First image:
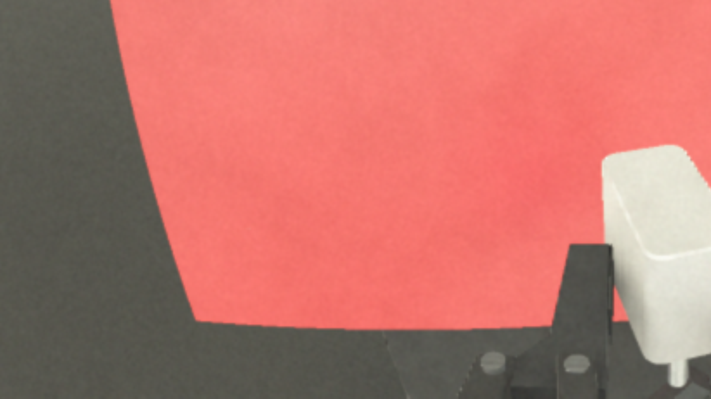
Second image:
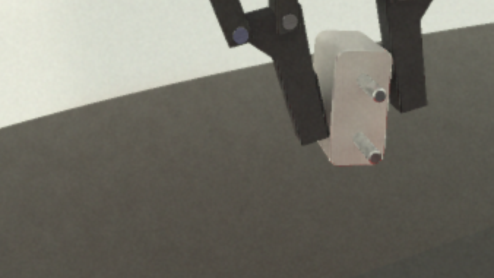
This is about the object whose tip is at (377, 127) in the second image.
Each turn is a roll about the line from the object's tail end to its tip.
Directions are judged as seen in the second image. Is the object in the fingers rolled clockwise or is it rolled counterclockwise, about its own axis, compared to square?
clockwise
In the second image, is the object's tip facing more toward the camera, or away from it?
toward
